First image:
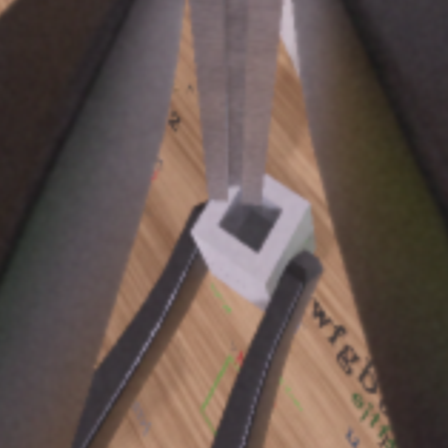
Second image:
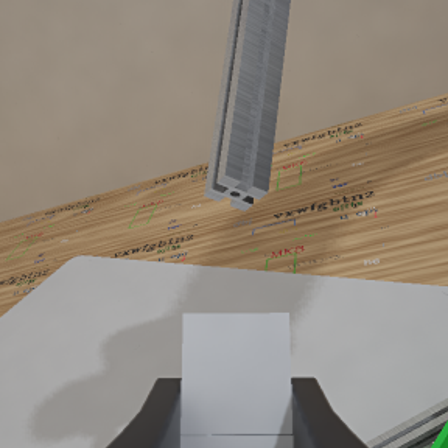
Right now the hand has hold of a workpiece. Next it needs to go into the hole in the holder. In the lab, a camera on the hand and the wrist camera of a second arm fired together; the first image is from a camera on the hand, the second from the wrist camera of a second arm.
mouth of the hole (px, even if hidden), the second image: [236, 326]
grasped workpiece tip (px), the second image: [235, 194]
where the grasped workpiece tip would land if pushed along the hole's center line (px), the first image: [250, 217]
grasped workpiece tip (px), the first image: [236, 174]
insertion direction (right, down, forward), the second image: [0.00, 0.97, -0.23]

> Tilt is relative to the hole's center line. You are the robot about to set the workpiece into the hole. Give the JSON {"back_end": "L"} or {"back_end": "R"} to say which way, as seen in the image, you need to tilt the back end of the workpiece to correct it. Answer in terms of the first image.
{"back_end": "L"}
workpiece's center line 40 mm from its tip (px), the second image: [256, 35]
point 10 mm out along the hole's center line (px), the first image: [246, 203]
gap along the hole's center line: 28.6 mm
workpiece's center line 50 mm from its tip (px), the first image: [237, 88]
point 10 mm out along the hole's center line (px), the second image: [235, 278]

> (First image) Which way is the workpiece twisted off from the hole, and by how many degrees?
Counterclockwise, 28.1°

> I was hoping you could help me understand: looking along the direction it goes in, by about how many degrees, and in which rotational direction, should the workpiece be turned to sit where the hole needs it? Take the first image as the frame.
28.1° clockwise
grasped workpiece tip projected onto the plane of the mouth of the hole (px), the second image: [236, 326]

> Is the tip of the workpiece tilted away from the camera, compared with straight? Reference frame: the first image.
Yes

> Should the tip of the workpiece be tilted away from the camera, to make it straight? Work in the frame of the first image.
No
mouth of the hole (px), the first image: [250, 217]
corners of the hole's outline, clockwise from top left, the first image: [243, 182], [283, 209], [258, 254], [217, 225]
